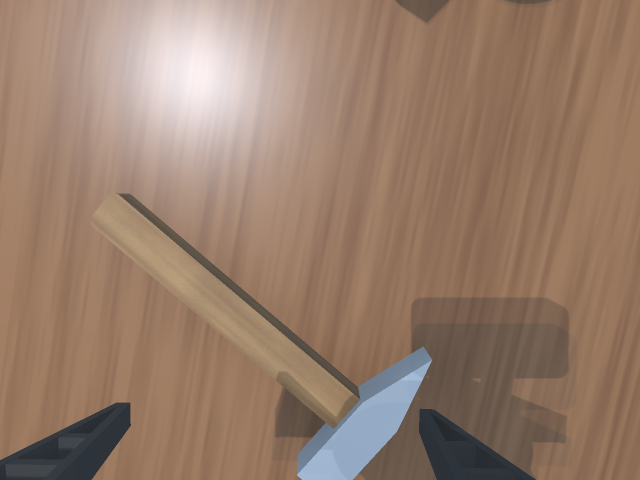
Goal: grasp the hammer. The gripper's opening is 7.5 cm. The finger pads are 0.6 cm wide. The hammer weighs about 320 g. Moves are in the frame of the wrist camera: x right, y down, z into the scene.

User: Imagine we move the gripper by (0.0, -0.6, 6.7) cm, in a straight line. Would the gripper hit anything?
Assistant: No

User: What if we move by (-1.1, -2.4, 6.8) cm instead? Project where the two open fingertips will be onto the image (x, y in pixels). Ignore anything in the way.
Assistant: (164, 294) and (358, 298)
